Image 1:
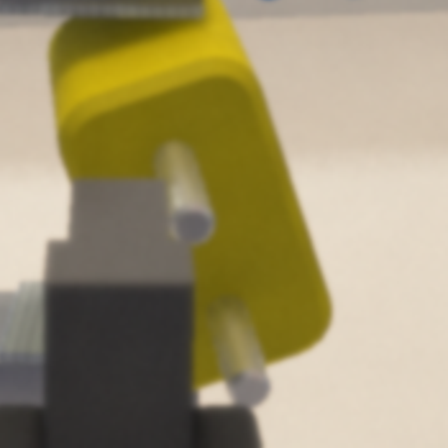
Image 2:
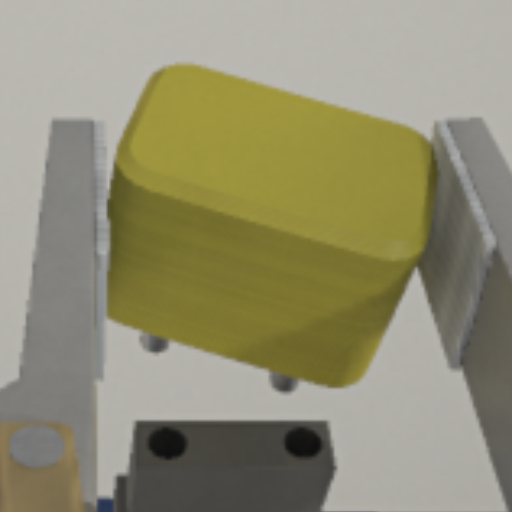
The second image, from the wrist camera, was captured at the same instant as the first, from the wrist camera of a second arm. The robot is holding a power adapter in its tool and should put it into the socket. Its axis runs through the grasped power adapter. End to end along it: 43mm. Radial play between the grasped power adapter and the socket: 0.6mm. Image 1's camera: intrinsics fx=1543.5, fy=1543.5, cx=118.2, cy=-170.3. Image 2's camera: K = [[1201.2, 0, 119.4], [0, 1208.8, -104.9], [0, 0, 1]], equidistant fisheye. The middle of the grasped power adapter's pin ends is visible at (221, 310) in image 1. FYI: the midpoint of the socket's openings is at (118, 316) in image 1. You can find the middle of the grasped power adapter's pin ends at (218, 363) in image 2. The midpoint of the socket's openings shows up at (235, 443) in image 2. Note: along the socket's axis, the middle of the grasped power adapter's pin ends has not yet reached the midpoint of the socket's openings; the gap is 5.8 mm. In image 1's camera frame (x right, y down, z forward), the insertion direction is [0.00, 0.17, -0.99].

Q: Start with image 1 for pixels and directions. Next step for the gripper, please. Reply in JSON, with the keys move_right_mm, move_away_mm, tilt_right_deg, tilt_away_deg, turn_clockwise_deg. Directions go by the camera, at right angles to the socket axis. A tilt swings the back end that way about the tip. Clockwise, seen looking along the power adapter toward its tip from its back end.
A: {"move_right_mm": -9.8, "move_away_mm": -3.1, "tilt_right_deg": 5, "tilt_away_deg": 3, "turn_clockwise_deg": -18}
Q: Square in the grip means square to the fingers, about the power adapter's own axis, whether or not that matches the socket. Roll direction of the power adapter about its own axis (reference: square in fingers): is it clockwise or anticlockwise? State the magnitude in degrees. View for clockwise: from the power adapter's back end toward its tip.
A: 18.7° clockwise
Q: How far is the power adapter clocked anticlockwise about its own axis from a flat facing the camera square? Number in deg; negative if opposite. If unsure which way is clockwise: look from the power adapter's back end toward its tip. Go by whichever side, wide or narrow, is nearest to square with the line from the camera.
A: -2.8
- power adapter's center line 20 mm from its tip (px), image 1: (194, 215)
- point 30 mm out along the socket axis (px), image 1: (118, 188)
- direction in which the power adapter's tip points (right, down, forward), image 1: [0.09, 0.22, -0.97]
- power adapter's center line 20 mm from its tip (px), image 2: (246, 275)
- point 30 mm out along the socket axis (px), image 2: (269, 299)
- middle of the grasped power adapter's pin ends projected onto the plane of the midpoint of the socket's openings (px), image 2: (213, 388)
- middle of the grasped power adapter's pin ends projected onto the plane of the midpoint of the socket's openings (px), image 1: (225, 340)
